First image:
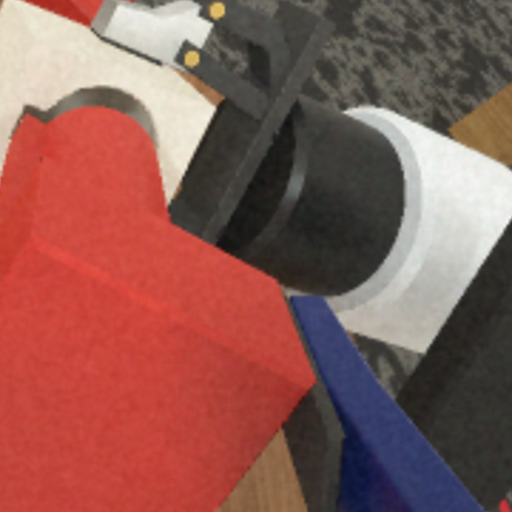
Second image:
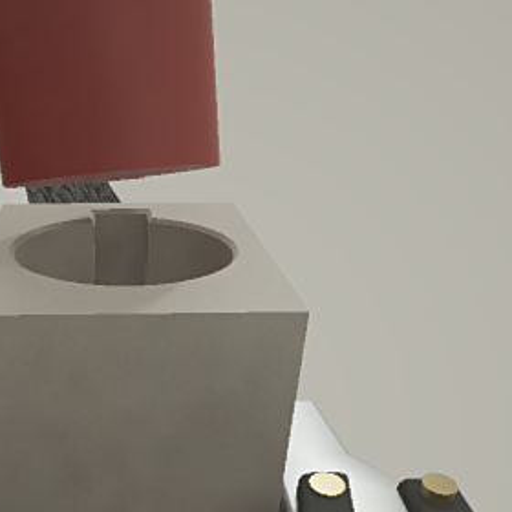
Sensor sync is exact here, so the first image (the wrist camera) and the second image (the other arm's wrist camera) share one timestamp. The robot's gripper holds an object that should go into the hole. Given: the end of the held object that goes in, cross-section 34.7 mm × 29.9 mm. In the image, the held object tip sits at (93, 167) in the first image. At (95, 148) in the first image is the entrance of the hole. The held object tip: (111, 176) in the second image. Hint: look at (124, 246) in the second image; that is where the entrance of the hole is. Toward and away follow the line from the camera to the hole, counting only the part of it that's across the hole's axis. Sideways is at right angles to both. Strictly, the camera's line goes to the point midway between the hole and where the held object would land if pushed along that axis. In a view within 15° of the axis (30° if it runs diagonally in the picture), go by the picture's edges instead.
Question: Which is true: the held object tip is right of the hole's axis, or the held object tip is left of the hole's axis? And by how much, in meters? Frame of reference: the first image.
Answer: Left, 0.003 m

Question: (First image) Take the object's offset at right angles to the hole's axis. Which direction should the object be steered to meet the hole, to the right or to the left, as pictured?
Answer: It should be steered to the right.

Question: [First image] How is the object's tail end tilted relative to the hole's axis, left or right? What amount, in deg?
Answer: Left, 12.4°

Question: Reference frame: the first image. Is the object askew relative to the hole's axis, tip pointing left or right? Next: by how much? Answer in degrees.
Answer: Right, 12.4°

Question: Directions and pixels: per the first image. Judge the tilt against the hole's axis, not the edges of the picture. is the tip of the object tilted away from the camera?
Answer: yes

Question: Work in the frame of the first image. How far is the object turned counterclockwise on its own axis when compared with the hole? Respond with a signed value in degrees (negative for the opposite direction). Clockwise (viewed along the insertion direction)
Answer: -5.0

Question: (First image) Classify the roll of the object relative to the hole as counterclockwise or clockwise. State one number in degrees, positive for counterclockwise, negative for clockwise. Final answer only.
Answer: -5.0
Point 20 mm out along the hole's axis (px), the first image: (118, 186)
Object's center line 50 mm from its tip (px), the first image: (93, 293)
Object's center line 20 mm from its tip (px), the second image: (94, 10)
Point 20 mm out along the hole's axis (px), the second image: (123, 88)
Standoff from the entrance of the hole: 0.009 m
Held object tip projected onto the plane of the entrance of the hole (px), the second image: (112, 241)
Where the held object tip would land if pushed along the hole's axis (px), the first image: (83, 151)

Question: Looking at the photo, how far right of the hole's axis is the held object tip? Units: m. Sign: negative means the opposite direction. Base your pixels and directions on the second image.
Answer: -0.002

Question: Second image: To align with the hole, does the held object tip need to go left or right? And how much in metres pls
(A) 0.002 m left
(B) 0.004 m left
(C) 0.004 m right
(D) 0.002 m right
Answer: D

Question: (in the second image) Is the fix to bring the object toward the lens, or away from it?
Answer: Toward the lens, 2 mm.

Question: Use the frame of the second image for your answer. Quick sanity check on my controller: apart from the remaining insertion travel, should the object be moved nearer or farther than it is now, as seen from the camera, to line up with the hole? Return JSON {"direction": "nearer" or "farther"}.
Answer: {"direction": "nearer"}
